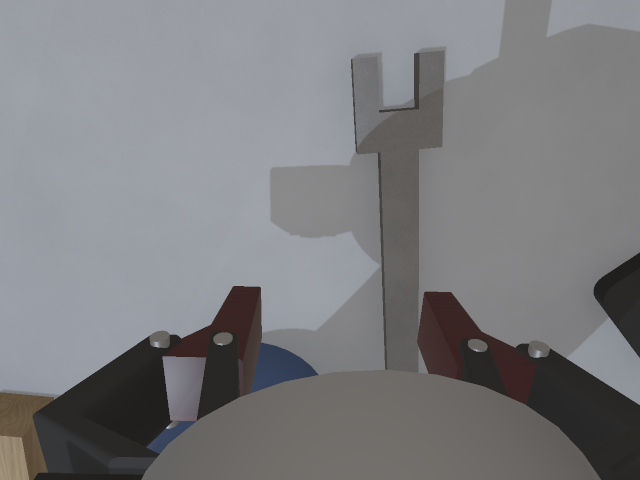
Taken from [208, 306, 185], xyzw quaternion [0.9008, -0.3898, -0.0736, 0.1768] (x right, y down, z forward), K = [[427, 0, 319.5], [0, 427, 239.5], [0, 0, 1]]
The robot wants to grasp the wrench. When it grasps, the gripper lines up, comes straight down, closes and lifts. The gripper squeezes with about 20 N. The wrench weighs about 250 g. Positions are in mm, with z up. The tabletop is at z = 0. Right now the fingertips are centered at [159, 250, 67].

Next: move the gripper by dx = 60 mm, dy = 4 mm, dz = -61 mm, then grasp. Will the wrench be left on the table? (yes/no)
yes

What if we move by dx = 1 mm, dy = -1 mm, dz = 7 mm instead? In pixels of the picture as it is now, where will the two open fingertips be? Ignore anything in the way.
[264, 326] and [431, 330]

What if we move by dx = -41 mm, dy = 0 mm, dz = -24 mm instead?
[201, 346] and [329, 349]

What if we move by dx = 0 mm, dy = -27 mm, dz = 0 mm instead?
[323, 361] and [474, 365]

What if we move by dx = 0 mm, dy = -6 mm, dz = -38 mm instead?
[285, 272] and [410, 276]
